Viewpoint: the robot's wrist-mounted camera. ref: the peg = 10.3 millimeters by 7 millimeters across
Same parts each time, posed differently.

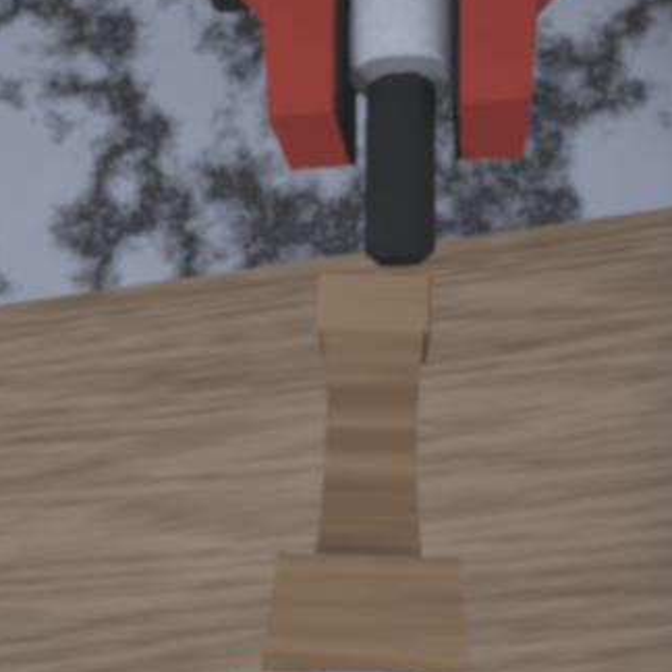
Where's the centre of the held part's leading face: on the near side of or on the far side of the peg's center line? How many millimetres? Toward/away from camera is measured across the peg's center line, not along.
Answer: 3.5 mm to the far side
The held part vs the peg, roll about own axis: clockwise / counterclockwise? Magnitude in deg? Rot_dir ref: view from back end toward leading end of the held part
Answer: 7 deg clockwise
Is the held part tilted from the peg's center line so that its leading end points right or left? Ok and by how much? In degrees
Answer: 1 deg right
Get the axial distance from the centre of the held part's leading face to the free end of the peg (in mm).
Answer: 3.5

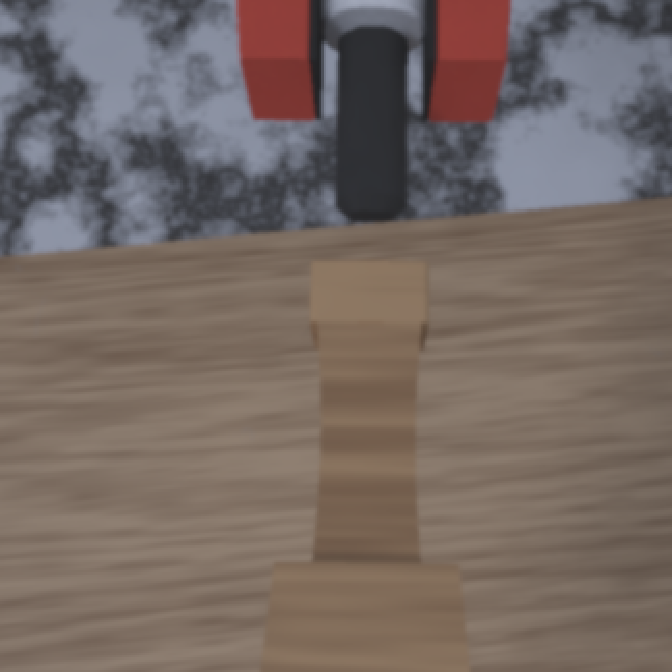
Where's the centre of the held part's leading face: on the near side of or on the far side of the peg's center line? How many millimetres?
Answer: 0.0 mm
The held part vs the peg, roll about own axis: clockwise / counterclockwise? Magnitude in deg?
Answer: 0 deg
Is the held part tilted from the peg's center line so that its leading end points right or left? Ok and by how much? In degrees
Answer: 0 deg
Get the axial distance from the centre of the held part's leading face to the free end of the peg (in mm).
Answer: 9.1

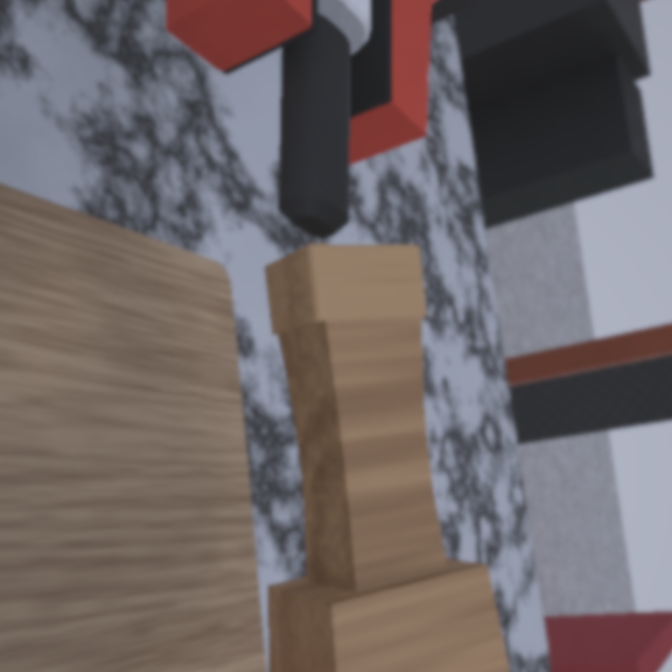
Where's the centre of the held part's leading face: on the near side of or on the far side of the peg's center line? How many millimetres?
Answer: 2.6 mm to the near side
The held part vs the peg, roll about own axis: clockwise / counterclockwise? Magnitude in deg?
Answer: 24 deg counterclockwise
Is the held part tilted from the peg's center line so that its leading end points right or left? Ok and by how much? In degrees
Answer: 7 deg left
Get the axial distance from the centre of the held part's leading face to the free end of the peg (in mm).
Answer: 5.0

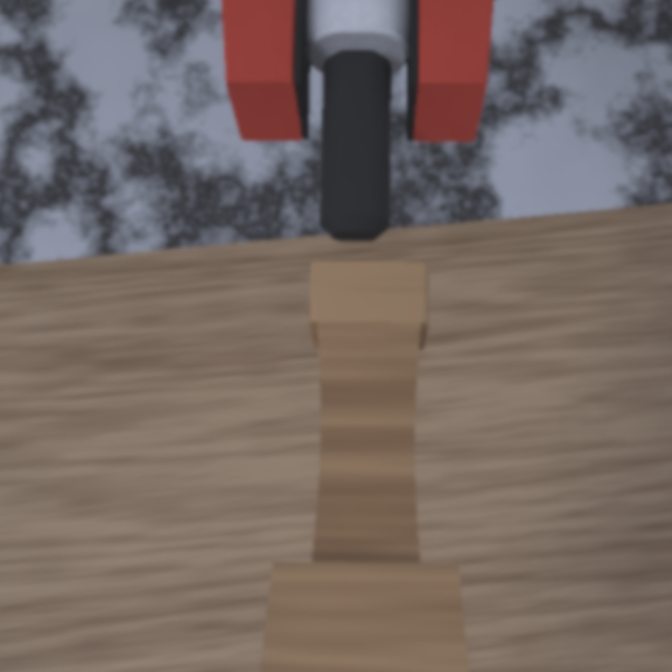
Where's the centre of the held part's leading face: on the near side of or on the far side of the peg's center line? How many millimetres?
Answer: 2.8 mm to the near side
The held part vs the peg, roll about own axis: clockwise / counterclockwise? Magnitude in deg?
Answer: 0 deg
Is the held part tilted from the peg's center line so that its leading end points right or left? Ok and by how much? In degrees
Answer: 0 deg
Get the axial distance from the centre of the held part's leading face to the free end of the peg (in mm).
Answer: 7.4

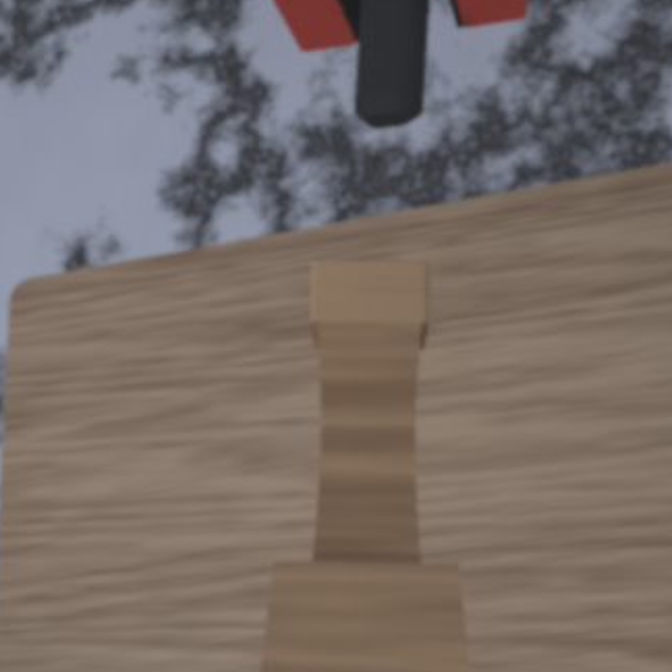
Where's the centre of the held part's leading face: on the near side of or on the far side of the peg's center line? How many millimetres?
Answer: 1.7 mm to the near side
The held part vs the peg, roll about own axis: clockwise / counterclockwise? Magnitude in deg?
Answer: 17 deg clockwise
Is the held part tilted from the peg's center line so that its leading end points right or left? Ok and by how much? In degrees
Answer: 3 deg left
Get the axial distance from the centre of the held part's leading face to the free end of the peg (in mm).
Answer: 25.2

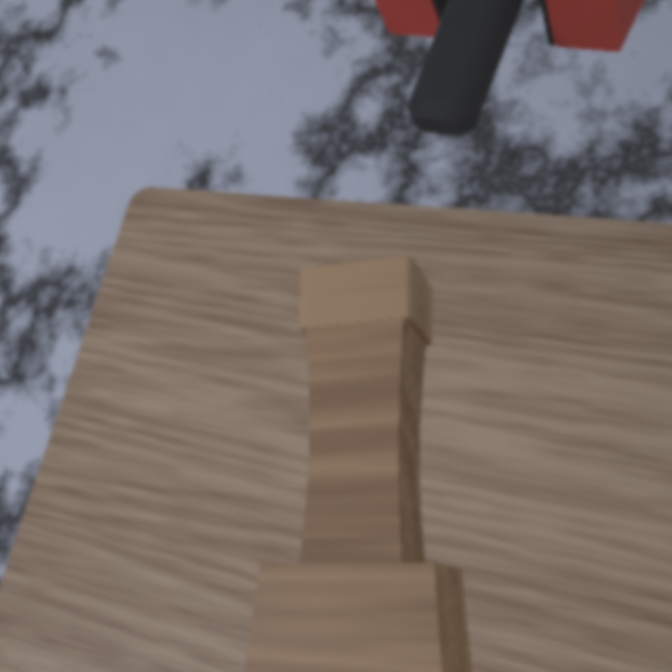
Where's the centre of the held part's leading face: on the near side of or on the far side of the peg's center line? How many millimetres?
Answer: 3.8 mm to the far side
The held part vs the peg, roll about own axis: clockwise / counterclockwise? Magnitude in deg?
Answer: 3 deg clockwise
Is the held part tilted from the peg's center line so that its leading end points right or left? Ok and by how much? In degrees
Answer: 19 deg left
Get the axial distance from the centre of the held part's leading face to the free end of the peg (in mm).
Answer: 22.2

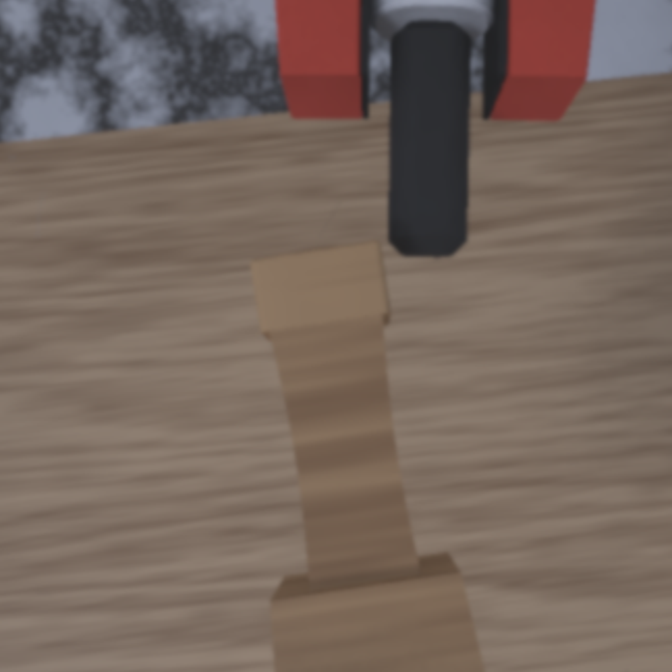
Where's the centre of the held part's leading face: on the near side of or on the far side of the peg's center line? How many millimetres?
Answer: 3.6 mm to the near side
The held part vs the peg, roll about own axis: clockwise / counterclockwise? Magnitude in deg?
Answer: 0 deg
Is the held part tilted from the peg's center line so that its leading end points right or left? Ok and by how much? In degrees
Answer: 9 deg left
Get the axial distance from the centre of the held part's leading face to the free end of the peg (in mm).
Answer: 1.5
